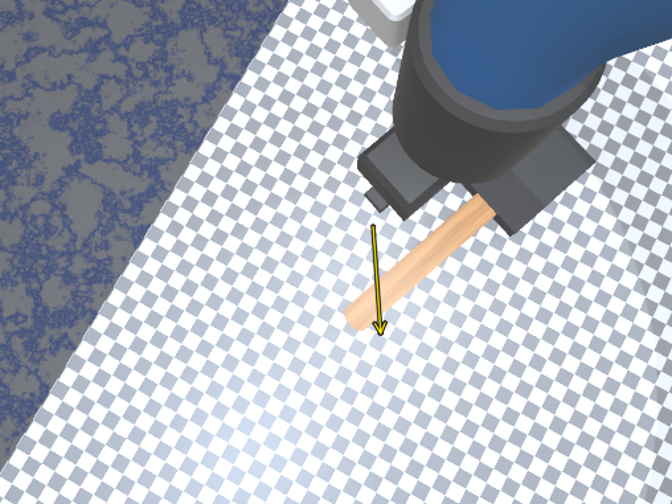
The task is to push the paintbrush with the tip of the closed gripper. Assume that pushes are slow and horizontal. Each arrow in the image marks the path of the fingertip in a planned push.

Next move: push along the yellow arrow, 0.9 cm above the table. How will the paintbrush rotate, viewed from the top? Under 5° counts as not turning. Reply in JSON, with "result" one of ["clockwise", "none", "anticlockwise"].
{"result": "anticlockwise"}
